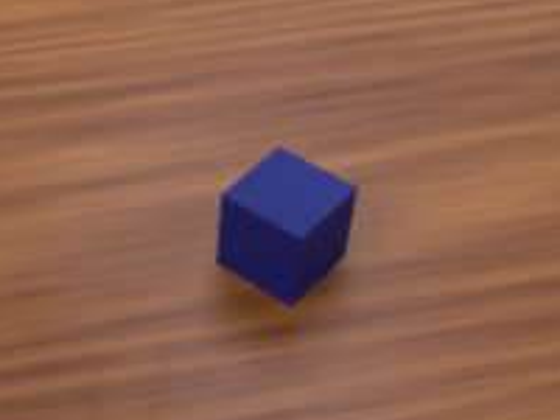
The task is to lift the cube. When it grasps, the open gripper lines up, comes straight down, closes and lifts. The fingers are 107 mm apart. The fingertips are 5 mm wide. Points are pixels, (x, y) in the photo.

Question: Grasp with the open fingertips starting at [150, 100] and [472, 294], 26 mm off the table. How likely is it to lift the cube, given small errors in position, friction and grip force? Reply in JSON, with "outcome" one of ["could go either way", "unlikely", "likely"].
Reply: {"outcome": "could go either way"}
